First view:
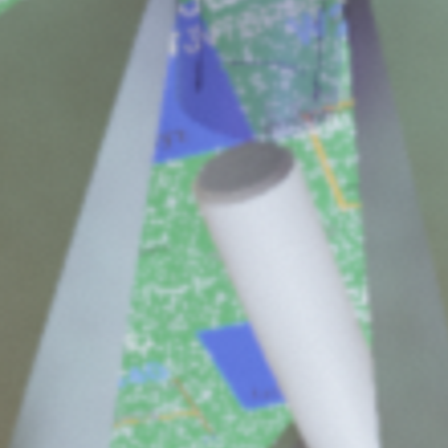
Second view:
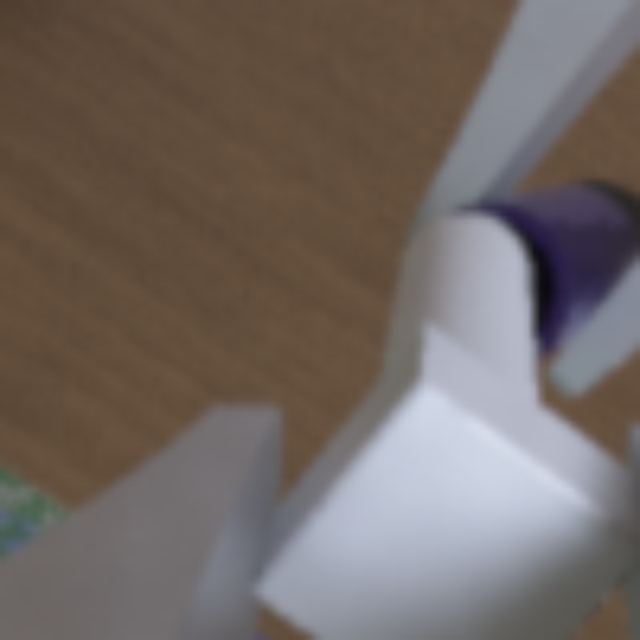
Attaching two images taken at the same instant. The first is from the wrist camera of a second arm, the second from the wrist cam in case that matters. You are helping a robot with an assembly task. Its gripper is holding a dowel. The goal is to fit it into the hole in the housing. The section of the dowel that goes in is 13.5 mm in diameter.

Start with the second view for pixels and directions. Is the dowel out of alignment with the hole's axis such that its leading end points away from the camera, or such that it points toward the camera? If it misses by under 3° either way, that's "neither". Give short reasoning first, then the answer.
Leading end at (464, 271)
50 mm back along its center line: (455, 444)
If it were straight, that would be at (258, 337)
The difference has a component of 135.1 px toward the camera
At about 11.36 px/mm, that's 135.1 / 11.36 = 11.9 mm
Its tail end leans asin(11.9 / 50) = 14° that way, so its leading end points away from the camera
=> Away
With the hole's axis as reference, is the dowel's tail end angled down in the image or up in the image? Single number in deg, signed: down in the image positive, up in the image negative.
15
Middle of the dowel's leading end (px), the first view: (240, 165)
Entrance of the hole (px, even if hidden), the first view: (257, 96)
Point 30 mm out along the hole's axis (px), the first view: (250, 281)
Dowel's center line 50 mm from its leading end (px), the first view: (353, 435)
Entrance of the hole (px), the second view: (489, 287)
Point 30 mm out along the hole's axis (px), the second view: (390, 323)
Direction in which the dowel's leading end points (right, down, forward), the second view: [0.02, -0.33, 0.94]
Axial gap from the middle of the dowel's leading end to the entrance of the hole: 8.8 mm
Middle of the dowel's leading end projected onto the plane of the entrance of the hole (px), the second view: (490, 263)
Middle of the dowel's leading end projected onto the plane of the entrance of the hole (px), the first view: (242, 105)
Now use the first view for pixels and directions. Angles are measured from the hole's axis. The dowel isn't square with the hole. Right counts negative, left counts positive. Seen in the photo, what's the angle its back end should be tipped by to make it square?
20°
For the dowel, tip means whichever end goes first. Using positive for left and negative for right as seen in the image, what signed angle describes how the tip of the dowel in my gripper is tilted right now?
20°
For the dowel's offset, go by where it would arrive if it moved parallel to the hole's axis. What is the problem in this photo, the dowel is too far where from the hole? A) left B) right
A
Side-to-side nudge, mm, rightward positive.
1.7 mm
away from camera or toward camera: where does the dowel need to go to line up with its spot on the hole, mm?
away from camera, 2.1 mm
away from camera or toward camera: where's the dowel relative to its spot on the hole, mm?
toward camera, 2.1 mm
